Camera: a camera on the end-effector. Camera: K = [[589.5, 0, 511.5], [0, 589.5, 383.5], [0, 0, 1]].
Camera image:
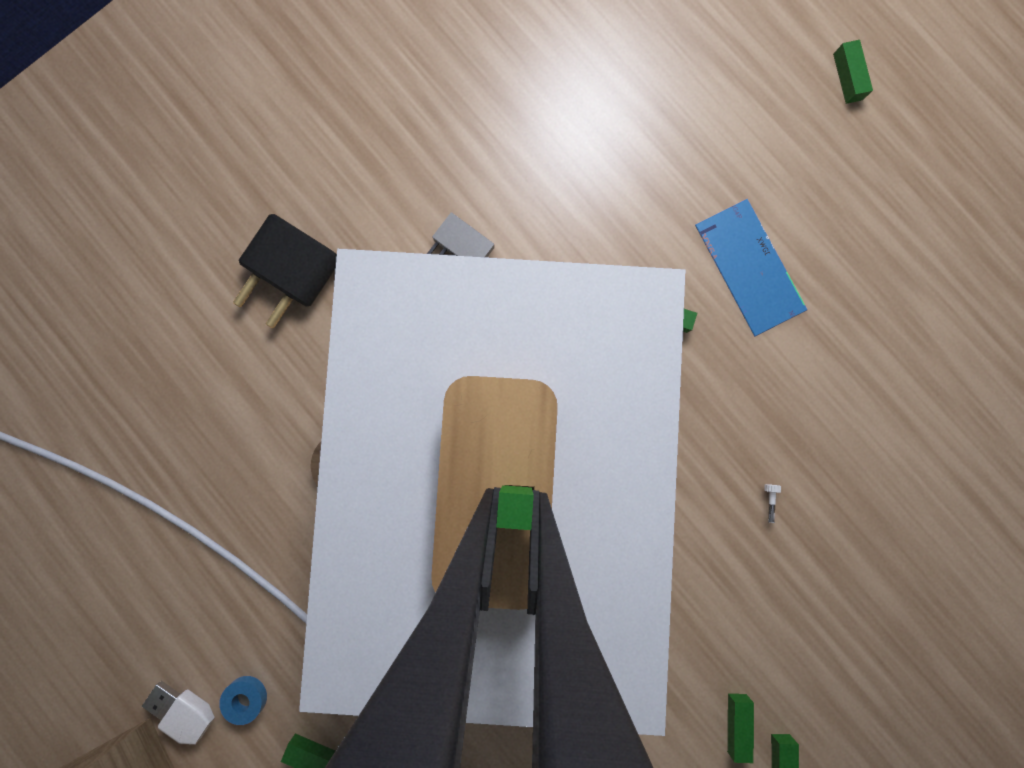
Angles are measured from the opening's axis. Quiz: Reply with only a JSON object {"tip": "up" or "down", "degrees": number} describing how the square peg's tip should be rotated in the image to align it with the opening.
{"tip": "up", "degrees": 2}
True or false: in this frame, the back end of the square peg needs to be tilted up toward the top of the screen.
False
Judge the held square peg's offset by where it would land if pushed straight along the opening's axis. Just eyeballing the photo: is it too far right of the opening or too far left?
It's too far left.
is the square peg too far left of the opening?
yes
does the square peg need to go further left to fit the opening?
no
